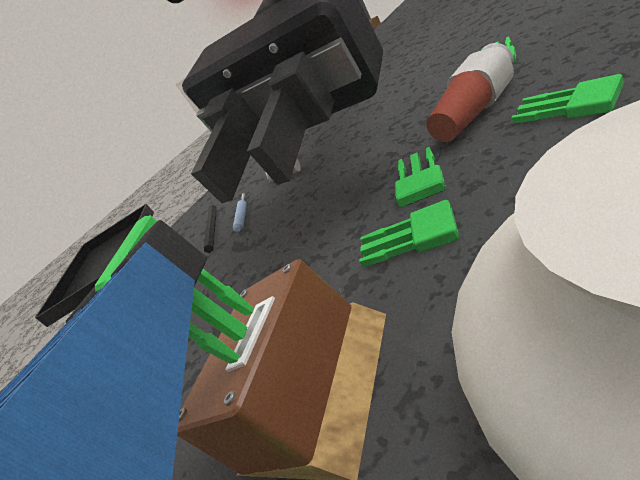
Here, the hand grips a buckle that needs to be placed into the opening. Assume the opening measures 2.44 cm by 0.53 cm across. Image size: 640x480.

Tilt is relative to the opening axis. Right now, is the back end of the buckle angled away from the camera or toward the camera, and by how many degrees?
Toward the camera, 11 degrees
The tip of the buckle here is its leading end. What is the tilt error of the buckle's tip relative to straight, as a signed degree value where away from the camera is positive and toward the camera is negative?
+11°
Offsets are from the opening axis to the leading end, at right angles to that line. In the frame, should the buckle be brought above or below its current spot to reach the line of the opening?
Above
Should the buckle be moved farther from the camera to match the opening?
Yes
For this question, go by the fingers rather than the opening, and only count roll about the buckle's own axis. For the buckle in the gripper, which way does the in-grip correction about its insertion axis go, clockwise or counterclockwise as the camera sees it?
counterclockwise
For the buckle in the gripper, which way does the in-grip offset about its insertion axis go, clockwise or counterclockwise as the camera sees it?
clockwise
